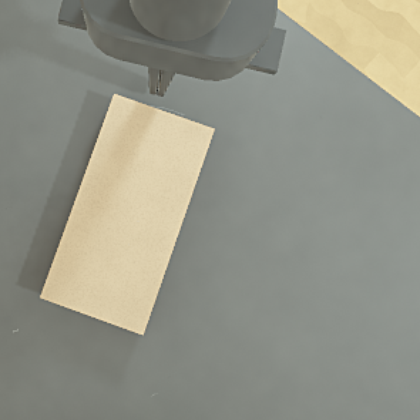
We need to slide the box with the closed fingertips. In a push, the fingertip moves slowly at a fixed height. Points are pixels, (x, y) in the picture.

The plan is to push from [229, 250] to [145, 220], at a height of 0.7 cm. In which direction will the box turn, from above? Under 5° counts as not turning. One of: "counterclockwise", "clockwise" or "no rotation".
no rotation
